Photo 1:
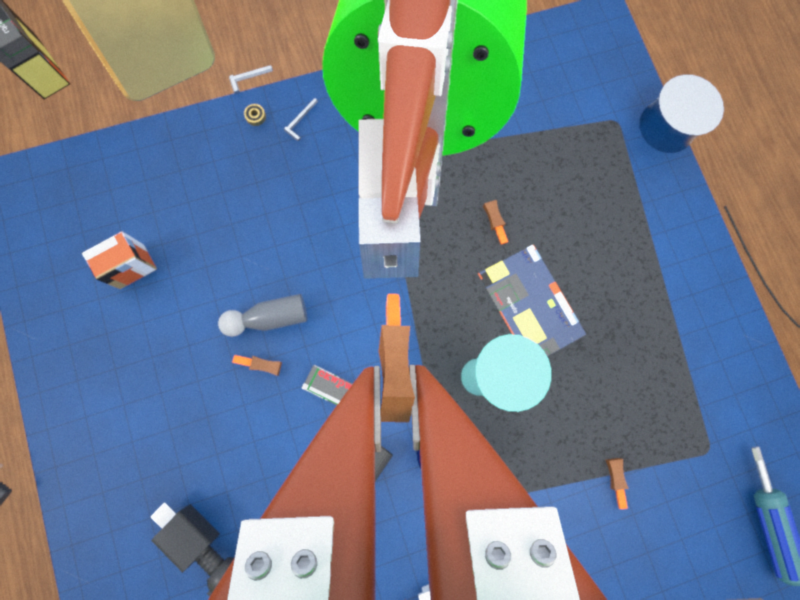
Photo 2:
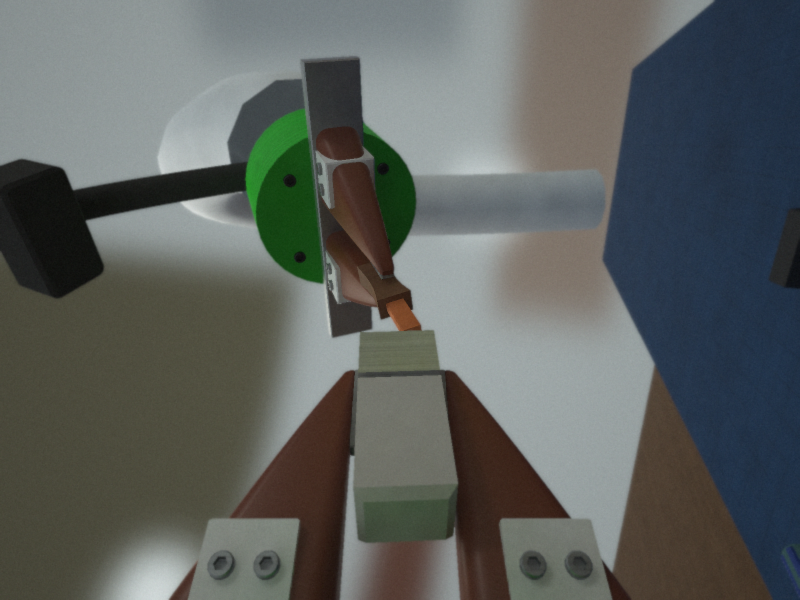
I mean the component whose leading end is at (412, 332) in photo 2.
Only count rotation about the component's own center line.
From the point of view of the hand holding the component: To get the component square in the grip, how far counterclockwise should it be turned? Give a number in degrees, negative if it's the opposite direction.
7
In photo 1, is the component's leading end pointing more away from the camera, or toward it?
Away
